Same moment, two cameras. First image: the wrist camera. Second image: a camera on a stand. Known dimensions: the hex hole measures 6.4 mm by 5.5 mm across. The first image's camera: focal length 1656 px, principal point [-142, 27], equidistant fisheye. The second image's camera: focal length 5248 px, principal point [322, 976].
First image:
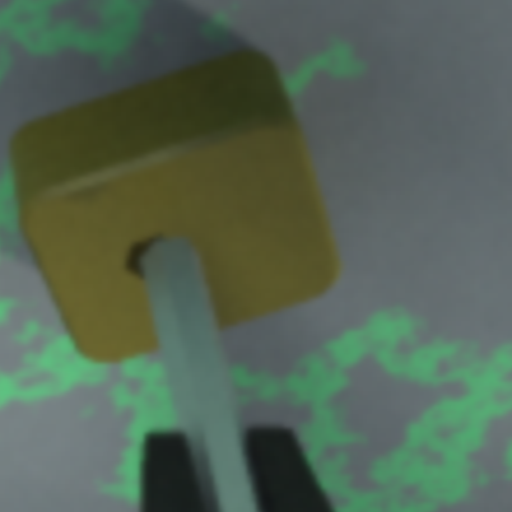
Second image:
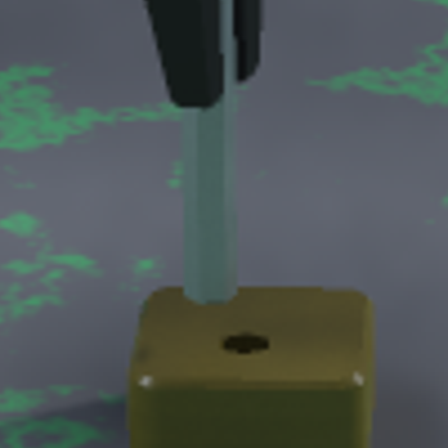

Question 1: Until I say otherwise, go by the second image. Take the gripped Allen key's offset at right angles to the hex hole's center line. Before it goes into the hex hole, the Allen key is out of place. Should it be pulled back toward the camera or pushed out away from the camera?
Pulled back

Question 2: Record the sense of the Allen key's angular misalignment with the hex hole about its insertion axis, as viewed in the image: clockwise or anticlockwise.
clockwise

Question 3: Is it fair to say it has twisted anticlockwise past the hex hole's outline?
No
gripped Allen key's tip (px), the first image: [169, 255]
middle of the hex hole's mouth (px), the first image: [152, 258]
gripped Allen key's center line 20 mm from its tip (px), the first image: [204, 400]
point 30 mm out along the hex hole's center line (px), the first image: [202, 475]
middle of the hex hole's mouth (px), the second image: [244, 343]
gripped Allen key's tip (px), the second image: [210, 297]
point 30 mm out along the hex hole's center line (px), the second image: [241, 89]
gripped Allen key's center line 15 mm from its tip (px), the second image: [208, 171]
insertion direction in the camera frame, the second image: [0.00, 0.88, 0.47]
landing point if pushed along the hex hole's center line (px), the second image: [211, 336]
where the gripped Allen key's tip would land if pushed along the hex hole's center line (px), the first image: [161, 225]
